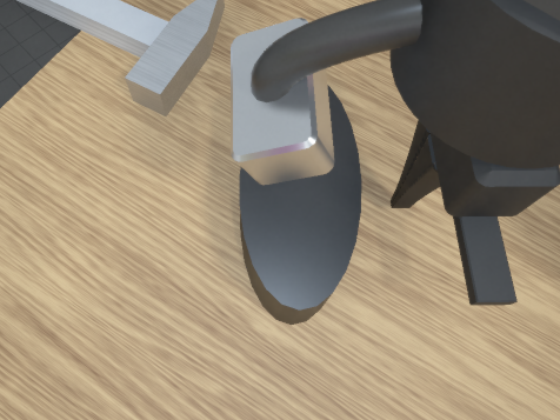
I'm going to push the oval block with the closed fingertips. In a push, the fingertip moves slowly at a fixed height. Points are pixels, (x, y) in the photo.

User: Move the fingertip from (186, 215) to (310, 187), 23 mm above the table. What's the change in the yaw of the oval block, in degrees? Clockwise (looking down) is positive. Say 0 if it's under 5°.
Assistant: 0
